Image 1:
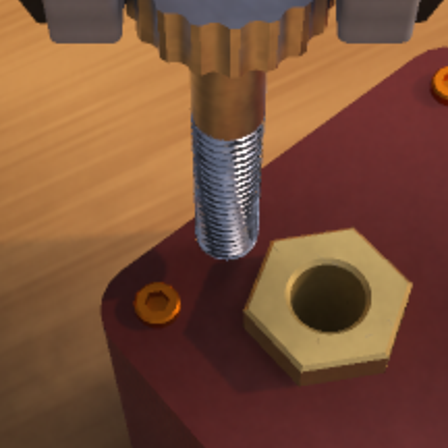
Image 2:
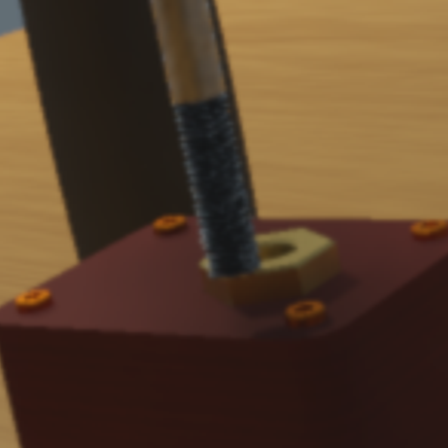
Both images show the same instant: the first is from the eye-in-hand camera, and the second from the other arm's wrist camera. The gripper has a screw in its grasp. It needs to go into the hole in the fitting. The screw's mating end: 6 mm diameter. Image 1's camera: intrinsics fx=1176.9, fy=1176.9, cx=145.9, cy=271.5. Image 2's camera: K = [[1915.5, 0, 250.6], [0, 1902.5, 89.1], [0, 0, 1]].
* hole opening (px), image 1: (328, 295)
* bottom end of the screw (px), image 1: (226, 234)
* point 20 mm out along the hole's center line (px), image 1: (346, 179)
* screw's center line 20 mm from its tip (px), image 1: (227, 109)
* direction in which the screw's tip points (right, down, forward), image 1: [0.05, 0.46, 0.88]
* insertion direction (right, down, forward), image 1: [0.07, 0.46, 0.88]
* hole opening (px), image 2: (266, 250)
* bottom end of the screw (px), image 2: (235, 271)
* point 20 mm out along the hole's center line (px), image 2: (232, 82)
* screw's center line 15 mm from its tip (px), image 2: (208, 139)
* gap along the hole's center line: 0.0015 m
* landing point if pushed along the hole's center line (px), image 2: (238, 284)
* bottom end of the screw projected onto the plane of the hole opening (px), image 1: (226, 242)

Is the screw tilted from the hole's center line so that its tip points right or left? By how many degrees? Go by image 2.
0 degrees

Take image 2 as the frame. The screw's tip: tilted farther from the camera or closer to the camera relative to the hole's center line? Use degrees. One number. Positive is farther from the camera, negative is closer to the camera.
-1

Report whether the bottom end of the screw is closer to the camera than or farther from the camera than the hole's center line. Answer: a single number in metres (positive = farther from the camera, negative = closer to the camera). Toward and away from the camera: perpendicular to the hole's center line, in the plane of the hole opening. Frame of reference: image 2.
-0.0103

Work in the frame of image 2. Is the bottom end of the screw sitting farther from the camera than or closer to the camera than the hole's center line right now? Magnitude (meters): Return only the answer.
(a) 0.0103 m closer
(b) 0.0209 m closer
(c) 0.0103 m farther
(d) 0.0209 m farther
a

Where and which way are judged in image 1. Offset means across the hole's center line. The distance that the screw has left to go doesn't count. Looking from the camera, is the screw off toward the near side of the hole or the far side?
Far side
